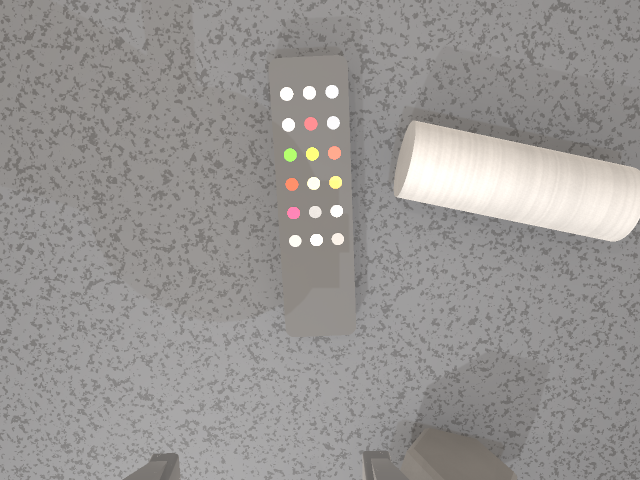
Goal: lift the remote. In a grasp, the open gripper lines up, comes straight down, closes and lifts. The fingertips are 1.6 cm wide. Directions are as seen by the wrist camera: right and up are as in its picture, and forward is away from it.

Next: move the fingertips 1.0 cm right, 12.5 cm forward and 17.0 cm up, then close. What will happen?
It's held firmly, and lifts cleanly.

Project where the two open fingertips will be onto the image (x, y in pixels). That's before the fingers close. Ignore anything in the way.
(259, 62) and (362, 61)

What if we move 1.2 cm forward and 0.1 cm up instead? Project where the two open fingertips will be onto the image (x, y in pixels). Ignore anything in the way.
(190, 460) and (359, 458)

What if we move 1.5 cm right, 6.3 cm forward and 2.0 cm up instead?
(255, 365) and (386, 364)
